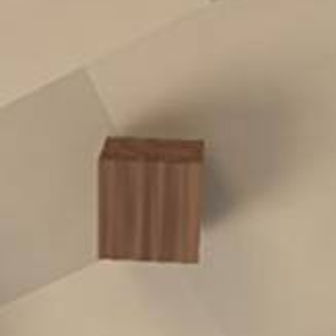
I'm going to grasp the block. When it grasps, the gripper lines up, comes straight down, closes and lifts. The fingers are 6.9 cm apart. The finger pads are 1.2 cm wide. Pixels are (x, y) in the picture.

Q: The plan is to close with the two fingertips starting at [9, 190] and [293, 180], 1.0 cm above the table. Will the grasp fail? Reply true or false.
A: false
